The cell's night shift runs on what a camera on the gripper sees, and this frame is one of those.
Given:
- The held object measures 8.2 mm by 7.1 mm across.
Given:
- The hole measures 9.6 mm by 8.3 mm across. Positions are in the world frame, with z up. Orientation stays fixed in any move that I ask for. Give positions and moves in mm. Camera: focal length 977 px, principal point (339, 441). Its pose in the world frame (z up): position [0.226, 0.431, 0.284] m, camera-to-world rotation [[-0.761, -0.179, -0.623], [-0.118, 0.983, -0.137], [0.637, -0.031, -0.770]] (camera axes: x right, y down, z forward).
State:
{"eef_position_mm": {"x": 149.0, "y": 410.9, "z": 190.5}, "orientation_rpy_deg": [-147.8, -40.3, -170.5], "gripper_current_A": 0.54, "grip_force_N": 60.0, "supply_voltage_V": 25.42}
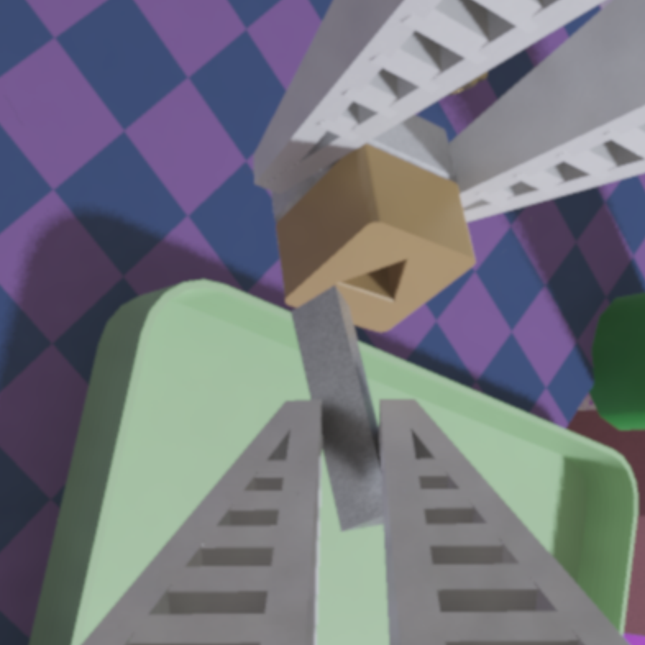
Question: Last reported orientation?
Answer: [-147.8, -40.3, -170.5]
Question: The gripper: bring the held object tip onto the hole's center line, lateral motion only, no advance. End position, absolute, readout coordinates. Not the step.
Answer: {"x": 138.8, "y": 410.7, "z": 191.1}
